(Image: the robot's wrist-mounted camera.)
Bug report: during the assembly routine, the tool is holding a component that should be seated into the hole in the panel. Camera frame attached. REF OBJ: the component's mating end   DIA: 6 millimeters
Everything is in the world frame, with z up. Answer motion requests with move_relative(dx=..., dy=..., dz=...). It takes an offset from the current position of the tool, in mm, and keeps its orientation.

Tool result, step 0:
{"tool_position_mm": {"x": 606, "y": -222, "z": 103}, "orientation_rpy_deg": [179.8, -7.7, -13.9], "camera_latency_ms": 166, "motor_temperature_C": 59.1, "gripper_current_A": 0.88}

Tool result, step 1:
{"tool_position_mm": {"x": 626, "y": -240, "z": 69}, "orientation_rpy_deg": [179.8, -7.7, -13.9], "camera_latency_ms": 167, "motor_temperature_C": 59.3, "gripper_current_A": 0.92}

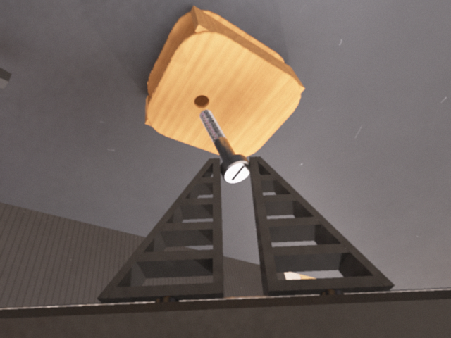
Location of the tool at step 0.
{"x": 606, "y": -222, "z": 103}
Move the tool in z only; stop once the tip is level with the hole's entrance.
move_relative(dx=0, dy=0, dz=-11)
